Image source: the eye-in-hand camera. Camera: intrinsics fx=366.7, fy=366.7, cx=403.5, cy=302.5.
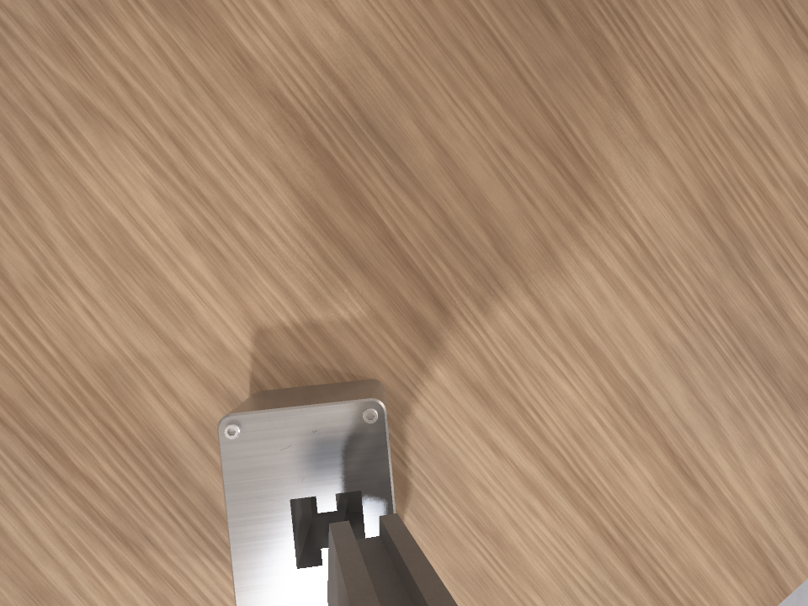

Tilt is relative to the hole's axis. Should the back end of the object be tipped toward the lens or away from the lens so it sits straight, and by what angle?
Away from the lens, 8°
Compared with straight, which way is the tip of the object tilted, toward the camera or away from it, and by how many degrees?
Away from the camera, 8°
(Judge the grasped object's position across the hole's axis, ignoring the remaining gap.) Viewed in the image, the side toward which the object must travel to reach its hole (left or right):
Left
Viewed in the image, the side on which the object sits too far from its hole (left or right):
Right
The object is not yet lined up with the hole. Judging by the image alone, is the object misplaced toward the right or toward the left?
Toward the right
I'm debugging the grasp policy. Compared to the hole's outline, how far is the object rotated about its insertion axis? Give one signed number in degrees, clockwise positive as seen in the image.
7°
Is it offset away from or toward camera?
Toward
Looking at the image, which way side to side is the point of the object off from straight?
Left
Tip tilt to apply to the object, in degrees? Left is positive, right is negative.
-14°
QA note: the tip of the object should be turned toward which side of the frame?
Right
